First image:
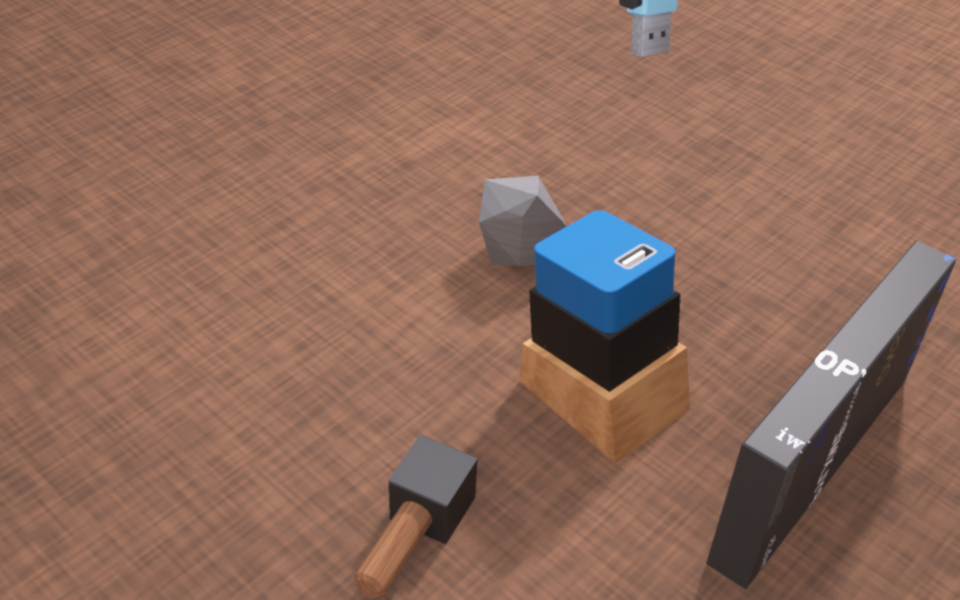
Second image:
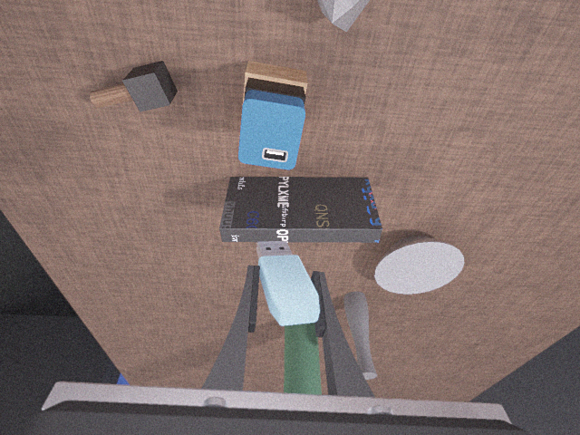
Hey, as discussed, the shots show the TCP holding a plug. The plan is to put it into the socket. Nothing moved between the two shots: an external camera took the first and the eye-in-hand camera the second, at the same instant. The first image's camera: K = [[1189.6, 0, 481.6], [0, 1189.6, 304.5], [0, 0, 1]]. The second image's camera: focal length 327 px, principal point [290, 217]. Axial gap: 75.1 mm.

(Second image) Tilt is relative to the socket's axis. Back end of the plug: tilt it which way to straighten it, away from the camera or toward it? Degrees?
Away from the camera, 8°
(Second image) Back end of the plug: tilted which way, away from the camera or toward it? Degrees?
Toward the camera, 8°
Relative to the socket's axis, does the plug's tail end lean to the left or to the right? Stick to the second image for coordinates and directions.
right
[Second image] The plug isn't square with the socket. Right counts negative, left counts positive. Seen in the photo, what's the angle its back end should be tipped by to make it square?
13°
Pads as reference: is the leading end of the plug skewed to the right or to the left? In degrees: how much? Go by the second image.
12 degrees left
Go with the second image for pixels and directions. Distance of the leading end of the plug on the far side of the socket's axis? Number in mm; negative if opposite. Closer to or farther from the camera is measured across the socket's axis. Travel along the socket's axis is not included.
4.2
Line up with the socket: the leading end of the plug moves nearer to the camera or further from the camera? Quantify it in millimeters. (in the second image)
4.2 mm nearer
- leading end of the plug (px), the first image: [650, 53]
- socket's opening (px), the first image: [635, 256]
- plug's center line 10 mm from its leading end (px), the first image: [652, 19]
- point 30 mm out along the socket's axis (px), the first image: [637, 179]
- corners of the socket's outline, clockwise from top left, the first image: [616, 261], [642, 245], [654, 251], [628, 267]
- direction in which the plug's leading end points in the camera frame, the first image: [0.01, 0.92, 0.39]
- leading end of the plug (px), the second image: [271, 245]
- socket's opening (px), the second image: [275, 155]
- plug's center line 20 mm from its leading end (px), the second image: [283, 276]
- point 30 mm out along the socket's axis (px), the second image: [274, 180]
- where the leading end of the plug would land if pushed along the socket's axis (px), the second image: [274, 161]
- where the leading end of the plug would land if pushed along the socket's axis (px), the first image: [644, 261]
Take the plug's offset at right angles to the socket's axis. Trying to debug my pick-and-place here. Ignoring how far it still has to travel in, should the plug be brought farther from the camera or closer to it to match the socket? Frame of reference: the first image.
Farther
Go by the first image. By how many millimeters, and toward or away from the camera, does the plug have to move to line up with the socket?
2.8 mm away from the camera.
